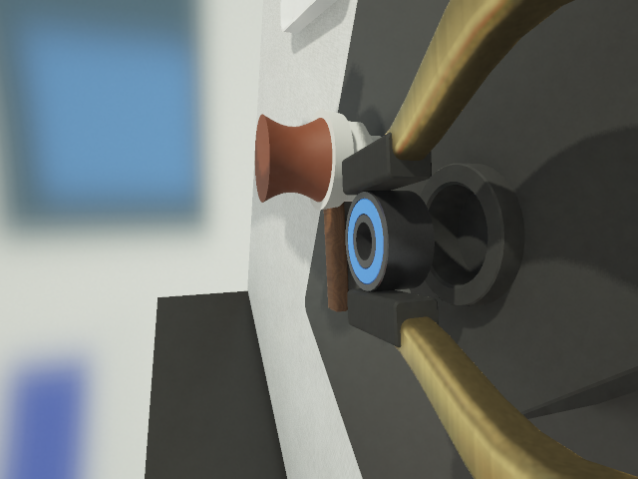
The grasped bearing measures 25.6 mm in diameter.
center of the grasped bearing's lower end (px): (406, 239)
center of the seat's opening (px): (450, 235)
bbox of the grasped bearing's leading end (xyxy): [383, 190, 434, 288]
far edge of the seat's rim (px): (422, 236)
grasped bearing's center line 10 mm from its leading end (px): (371, 241)
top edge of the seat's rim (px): (448, 185)
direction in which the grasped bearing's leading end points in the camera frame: [0.95, -0.03, 0.31]
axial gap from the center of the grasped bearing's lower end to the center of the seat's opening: 11.0 mm
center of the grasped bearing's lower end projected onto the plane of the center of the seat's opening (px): (442, 238)

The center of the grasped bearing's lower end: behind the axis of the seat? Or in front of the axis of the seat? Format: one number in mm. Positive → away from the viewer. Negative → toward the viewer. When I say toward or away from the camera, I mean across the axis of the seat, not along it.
3.6

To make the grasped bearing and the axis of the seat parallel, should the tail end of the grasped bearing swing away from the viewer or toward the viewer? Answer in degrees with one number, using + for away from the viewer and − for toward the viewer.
0
